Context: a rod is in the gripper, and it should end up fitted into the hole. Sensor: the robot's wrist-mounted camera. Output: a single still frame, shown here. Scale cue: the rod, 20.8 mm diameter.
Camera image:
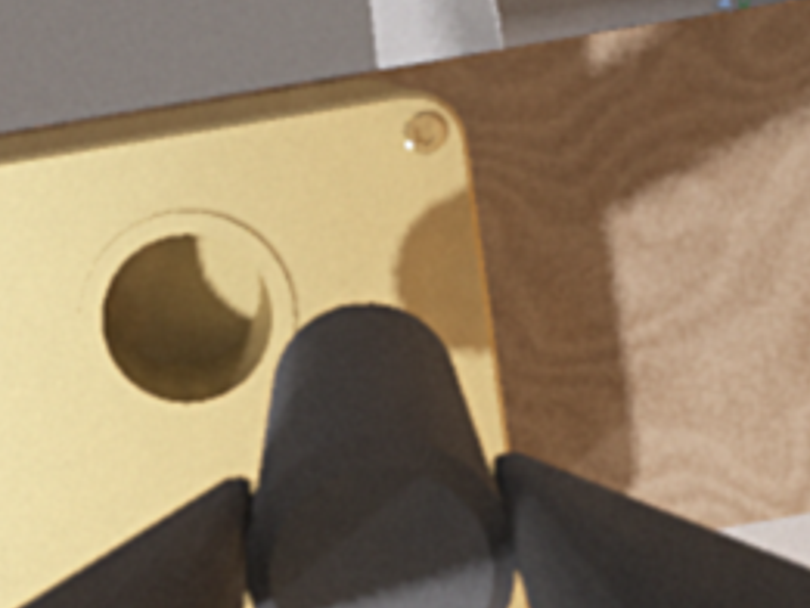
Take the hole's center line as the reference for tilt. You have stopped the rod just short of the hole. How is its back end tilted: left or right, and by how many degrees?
Left, 5°
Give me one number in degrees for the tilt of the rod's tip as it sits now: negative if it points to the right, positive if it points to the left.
-5°
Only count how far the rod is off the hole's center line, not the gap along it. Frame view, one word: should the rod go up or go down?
up
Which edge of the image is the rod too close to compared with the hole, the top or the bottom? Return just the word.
bottom
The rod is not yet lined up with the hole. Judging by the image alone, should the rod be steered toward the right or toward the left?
Toward the left
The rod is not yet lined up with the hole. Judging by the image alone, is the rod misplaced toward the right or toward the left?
Toward the right
